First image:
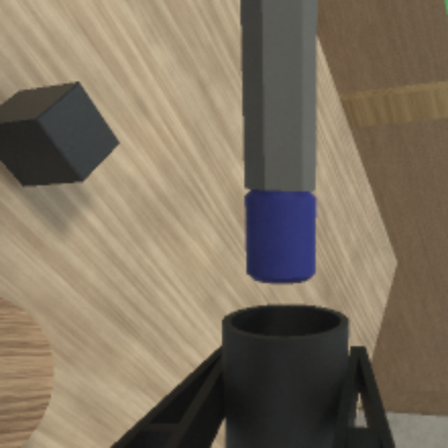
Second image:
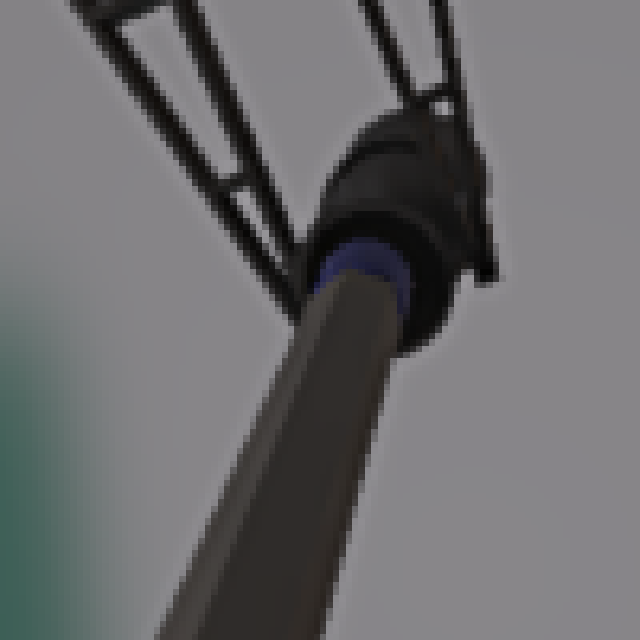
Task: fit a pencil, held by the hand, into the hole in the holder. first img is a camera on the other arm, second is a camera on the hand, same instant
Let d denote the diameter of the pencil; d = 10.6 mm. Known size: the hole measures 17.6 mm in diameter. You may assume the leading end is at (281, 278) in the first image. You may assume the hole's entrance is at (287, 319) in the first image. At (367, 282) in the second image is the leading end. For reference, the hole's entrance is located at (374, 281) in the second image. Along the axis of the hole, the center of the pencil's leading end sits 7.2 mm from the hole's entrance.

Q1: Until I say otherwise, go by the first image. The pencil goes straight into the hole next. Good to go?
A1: Yes. It's lined up and straight, so slide it straight in.
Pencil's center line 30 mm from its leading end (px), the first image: (280, 73)
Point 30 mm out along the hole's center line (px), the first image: (287, 126)
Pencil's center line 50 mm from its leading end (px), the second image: (319, 418)
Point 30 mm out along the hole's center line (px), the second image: (346, 349)
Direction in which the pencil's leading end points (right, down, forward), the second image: [0.03, -0.40, 0.92]
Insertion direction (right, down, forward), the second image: [0.05, -0.39, 0.92]
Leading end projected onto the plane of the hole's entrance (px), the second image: (373, 268)
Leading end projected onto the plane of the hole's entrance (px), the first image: (281, 322)
